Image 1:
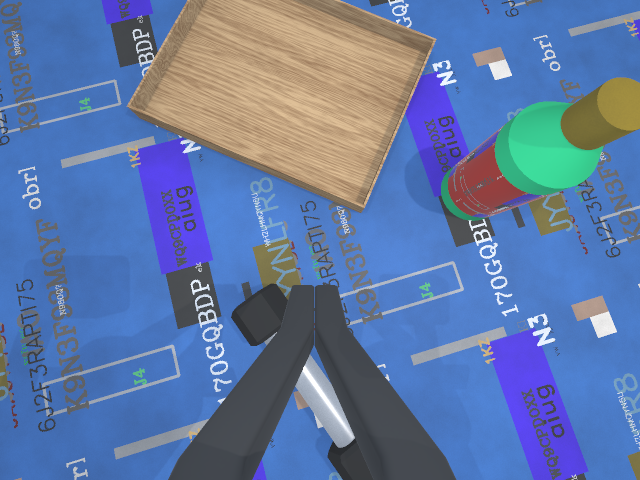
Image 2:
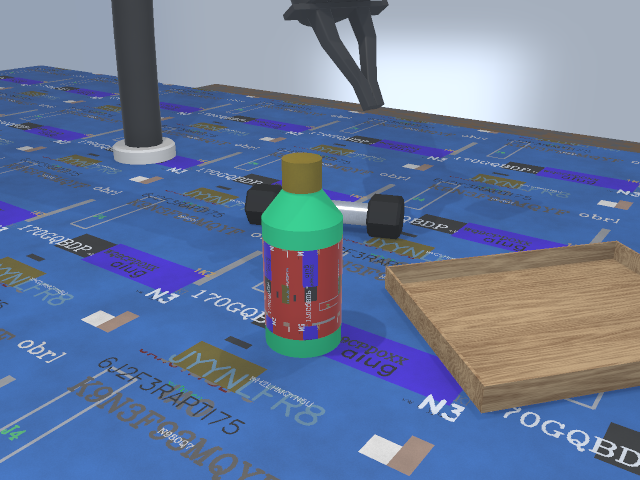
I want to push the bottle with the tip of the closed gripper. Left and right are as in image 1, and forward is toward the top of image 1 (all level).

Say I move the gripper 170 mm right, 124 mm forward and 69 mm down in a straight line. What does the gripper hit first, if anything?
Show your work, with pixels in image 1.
Path of the gripper's tip: (314, 295) to (546, 119)
Height above the table: 144 mm to 75 mm
After 148 mm, a finger hits the bottle at (510, 152).
Answer: The bottle
